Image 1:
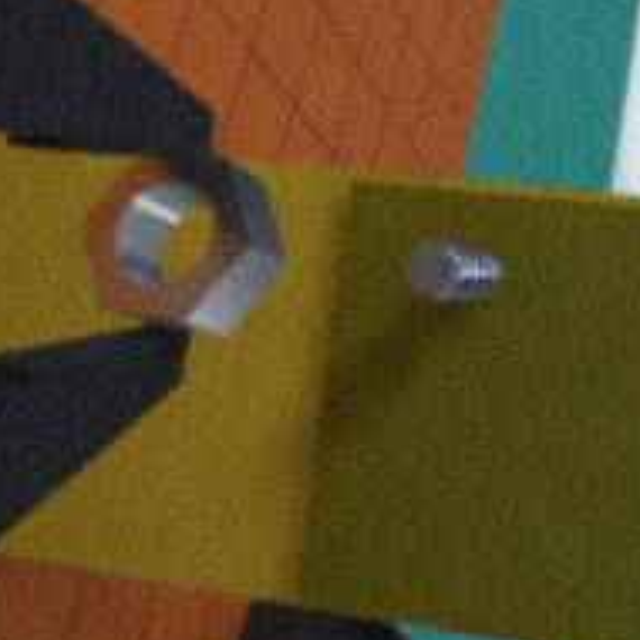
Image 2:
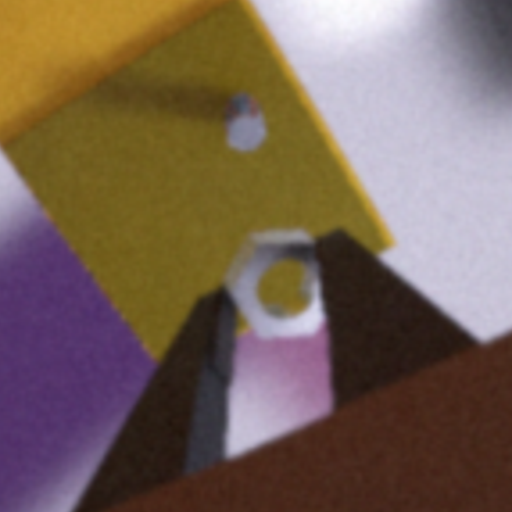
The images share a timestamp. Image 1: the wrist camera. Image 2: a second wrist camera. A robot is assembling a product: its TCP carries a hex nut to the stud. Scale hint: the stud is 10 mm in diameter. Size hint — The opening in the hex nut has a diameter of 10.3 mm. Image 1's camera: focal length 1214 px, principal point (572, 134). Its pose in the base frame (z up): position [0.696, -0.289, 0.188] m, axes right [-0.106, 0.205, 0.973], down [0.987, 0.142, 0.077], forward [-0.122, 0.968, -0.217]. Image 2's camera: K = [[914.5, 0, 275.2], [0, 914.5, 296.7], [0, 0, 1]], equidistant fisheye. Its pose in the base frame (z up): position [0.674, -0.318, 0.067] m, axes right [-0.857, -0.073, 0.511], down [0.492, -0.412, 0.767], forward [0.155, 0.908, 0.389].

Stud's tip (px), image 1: (431, 269)
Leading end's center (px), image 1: (207, 253)
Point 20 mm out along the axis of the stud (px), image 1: (390, 265)
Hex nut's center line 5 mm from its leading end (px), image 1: (182, 241)
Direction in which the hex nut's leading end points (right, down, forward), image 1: [0.21, 0.32, 0.92]
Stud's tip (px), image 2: (245, 132)
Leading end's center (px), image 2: (275, 276)
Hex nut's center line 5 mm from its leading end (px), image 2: (282, 284)
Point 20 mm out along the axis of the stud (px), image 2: (249, 153)
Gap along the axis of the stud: 84.7 mm
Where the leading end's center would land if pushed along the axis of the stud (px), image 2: (251, 148)
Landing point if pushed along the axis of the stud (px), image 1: (454, 277)

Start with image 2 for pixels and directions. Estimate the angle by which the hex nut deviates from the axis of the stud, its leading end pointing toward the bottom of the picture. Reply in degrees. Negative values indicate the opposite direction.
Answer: 6.8

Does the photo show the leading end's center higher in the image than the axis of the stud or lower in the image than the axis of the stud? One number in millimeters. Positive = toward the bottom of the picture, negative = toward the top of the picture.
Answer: 4.1

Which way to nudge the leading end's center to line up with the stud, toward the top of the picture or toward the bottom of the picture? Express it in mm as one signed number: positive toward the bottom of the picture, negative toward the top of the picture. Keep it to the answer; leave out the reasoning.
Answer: -4.1

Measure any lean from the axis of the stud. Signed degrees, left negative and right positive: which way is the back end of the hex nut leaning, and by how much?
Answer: +8.3°

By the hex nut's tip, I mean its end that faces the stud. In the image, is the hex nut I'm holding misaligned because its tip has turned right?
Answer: No
